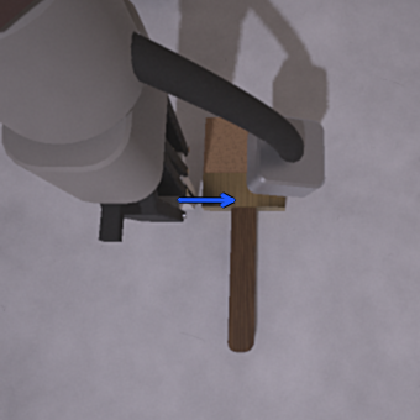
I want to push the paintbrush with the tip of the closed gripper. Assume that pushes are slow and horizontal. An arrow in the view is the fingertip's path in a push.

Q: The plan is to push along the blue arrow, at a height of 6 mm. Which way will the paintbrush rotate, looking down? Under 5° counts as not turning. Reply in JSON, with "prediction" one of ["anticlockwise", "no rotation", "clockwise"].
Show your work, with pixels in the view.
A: The push goes from (179, 199) to (232, 200).
In the view, it goes mostly right.
The center of mass is at (244, 201).
The push's line passes through the center of mass.
Pushing right, through the center of mass, slides it with almost no turn.
Answer: {"prediction": "no rotation"}
